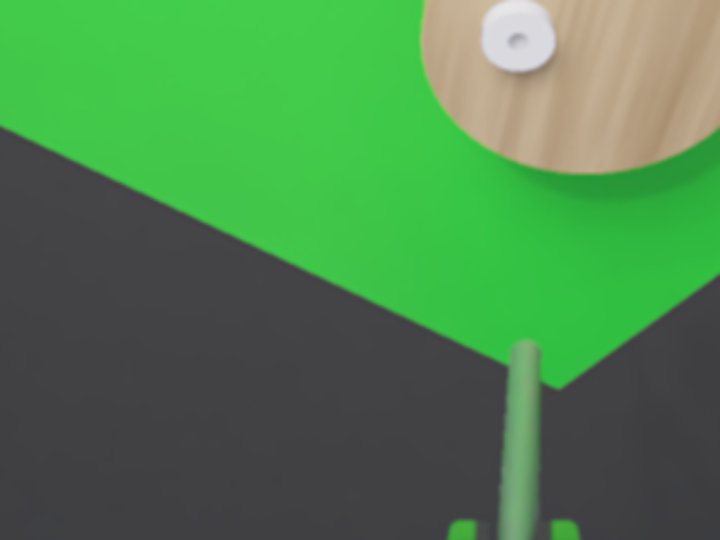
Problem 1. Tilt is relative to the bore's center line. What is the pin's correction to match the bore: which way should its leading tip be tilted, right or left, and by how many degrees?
Left, 3 degrees
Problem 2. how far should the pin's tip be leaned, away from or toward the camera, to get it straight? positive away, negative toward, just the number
-14°
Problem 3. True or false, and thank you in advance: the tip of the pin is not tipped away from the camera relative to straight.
False
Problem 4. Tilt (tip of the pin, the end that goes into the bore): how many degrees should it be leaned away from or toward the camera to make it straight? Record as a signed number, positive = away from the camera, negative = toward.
-14°
